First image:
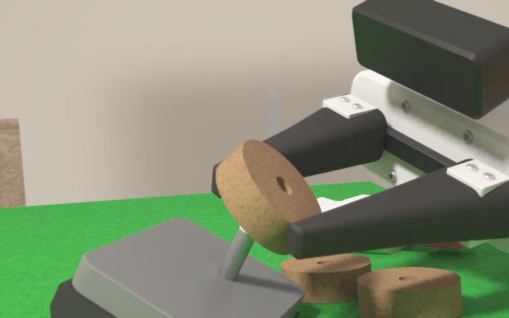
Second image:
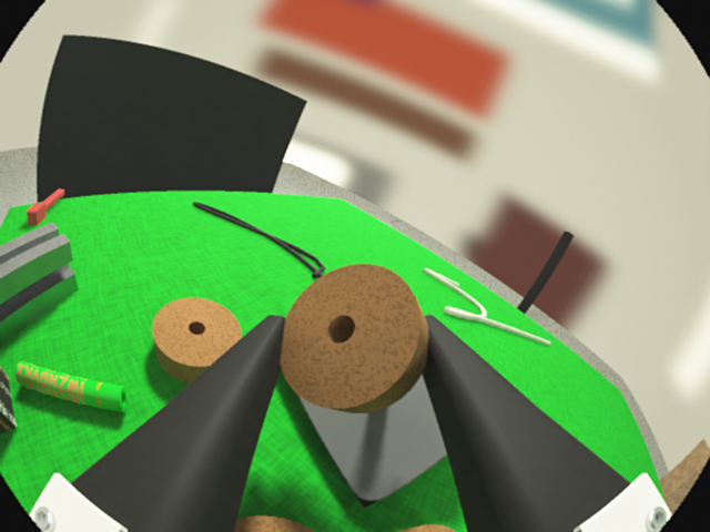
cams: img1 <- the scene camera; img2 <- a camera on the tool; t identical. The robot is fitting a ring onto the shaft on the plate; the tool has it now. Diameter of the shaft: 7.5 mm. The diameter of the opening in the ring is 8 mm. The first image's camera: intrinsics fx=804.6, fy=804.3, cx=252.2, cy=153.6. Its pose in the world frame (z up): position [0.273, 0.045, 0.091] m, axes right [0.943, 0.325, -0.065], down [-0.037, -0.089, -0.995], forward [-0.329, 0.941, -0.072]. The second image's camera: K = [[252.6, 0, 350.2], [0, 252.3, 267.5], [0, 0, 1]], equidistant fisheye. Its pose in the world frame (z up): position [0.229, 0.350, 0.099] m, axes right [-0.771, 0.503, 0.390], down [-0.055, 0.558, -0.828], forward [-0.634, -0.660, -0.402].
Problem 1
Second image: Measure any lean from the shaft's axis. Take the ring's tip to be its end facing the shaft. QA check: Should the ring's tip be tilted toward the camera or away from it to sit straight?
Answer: The tip should be tilted 11° toward the camera.
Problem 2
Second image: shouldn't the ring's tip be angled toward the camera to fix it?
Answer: yes
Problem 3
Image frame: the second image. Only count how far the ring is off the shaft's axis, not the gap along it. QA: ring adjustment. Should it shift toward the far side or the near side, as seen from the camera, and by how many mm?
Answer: Near side, 8 mm
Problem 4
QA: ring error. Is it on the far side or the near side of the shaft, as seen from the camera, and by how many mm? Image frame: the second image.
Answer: Far side, 8 mm
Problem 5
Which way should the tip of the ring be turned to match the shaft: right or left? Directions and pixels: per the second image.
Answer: Left
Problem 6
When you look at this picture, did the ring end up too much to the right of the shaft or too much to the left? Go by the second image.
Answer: left
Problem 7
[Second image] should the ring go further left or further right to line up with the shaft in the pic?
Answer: further right
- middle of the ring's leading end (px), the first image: (256,207)
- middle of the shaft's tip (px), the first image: (248,230)
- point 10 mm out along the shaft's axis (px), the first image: (259,208)
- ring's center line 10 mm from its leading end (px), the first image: (276,191)
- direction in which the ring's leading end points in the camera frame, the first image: [-0.70, 0.61, 0.37]
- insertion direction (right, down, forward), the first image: [-0.42, 0.88, 0.23]
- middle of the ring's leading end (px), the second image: (361,345)
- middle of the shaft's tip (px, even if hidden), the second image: (382,385)
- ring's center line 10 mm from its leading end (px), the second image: (347,334)
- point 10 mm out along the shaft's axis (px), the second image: (384,373)
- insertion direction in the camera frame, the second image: [0.05, 0.74, 0.67]
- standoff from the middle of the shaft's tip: 13 mm
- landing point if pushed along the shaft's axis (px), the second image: (362,364)
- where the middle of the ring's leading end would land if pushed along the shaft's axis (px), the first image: (242,237)
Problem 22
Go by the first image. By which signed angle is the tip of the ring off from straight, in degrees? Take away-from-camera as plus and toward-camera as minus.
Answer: +9°
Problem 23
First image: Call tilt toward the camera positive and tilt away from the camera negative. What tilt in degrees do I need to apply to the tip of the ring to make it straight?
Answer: +9°
